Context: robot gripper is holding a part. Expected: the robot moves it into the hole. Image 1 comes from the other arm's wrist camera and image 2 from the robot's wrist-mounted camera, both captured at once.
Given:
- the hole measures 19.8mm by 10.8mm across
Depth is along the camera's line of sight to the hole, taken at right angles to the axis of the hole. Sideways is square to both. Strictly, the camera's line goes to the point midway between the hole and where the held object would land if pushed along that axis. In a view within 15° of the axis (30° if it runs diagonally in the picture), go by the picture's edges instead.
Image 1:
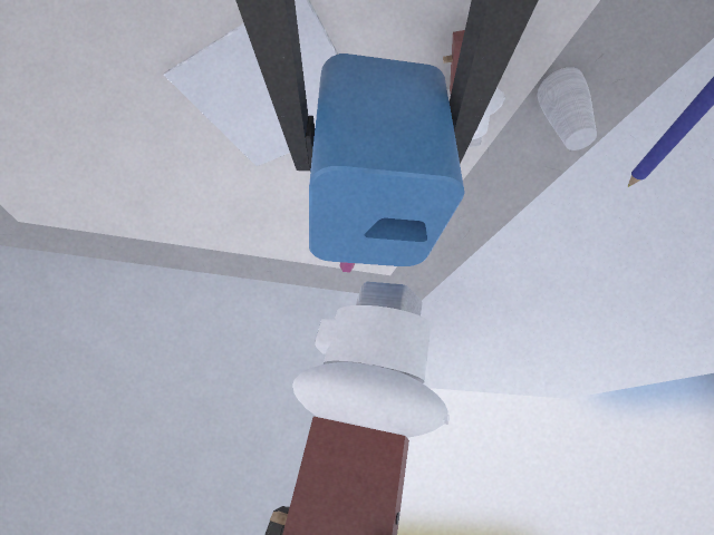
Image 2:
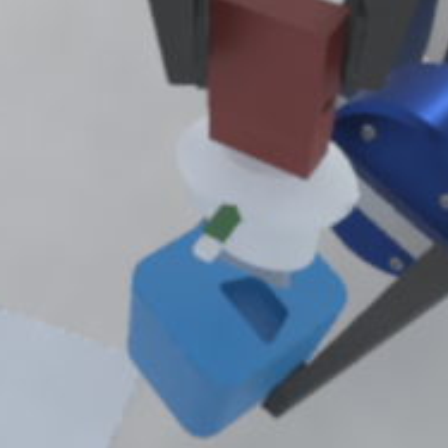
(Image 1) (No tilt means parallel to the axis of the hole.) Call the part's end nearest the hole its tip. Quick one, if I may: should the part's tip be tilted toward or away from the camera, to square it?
Toward

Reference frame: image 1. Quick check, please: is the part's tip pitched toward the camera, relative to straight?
No

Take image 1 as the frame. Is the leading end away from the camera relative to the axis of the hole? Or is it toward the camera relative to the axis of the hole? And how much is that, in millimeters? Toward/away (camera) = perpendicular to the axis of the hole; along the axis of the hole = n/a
Away, 0.6 mm

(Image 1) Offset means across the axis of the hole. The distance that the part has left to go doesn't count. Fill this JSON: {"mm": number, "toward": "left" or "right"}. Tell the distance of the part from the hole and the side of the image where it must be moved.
{"mm": 3.9, "toward": "right"}

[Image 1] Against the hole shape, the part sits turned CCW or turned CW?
CCW

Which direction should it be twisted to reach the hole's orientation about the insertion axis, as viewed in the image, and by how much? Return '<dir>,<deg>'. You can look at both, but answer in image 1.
clockwise,20

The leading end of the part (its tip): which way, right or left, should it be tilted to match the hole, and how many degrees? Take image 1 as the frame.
Left, 11°

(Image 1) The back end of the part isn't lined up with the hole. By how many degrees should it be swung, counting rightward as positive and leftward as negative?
+11°
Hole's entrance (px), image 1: (398, 230)
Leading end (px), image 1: (387, 291)
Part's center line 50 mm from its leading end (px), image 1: (346, 505)
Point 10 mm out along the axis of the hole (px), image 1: (400, 259)
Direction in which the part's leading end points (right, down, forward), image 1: [0.21, -0.85, 0.48]
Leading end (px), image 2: (258, 259)
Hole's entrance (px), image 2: (258, 304)
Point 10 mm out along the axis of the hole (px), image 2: (265, 286)
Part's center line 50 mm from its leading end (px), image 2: (272, 82)
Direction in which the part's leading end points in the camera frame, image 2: [-0.02, 0.58, 0.81]
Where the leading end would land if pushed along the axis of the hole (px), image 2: (244, 296)
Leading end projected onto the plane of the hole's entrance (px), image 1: (385, 232)

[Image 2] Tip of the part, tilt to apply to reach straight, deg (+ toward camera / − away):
-6°

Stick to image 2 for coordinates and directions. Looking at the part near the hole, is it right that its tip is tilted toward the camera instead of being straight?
Yes
